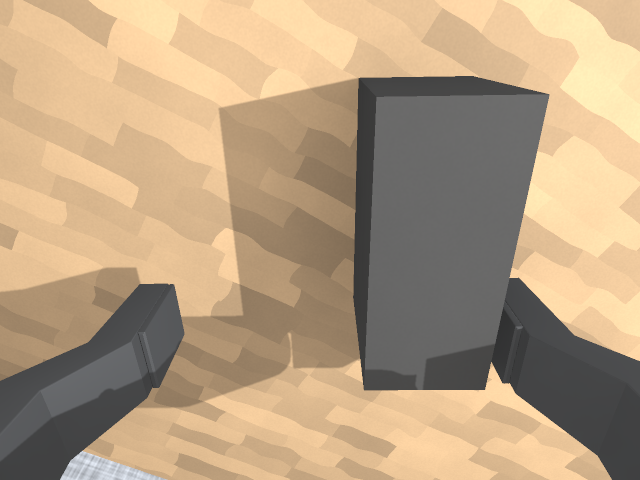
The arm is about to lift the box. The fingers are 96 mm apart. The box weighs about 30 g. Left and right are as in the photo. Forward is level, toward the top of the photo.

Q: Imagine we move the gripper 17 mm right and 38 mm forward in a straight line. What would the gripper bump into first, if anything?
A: Nothing
